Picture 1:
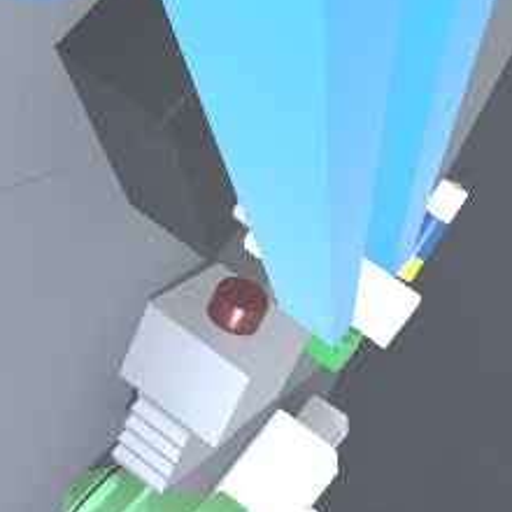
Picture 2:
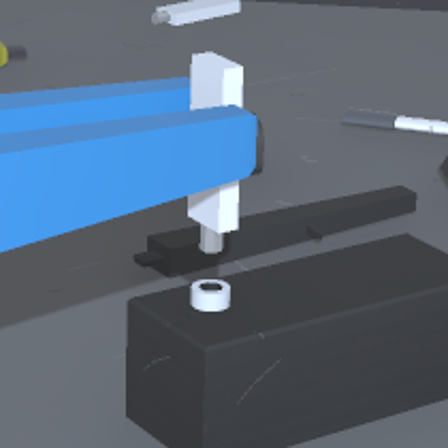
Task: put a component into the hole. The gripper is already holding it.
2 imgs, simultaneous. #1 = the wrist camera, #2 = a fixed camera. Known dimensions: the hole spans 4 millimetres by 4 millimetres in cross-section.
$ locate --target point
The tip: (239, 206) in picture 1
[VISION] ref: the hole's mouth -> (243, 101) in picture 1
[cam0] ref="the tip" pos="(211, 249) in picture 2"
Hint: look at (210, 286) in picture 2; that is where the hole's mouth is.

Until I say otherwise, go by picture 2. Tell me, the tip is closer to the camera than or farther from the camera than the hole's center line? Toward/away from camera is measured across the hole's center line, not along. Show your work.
Picture 2: tip at (211, 249), hole at (210, 286)
Picture 1: tip at (239, 206), hole at (243, 101)
Let g be the gap along the axis, d the offset away from picture 2's camera, and s the offset to the right in picture 2
s ≈ -0.1 mm
In picture 2 it looks 6.0 mm out along the axis: 0.92 g + 0.39 d = 6.0
In picture 1 it looks 13.6 mm across the axis (down is positive): -0.57 d + 0.82 s = 13.6
Solving: g = 16.7 mm, d = -24.0 mm
Final answer: Closer
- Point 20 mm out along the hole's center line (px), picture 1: (334, 164)
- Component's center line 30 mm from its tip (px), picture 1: (395, 317)
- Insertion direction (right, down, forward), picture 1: [-0.80, -0.58, 0.17]
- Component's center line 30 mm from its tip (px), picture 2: (217, 68)
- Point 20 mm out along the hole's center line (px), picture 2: (214, 178)
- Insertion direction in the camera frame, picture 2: [-0.04, 0.93, 0.36]
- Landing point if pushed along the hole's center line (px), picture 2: (208, 345)
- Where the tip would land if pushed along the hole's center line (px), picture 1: (156, 146)
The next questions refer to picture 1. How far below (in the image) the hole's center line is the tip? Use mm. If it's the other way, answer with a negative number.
14.4
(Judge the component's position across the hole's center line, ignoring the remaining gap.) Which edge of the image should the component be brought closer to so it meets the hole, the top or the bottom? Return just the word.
top
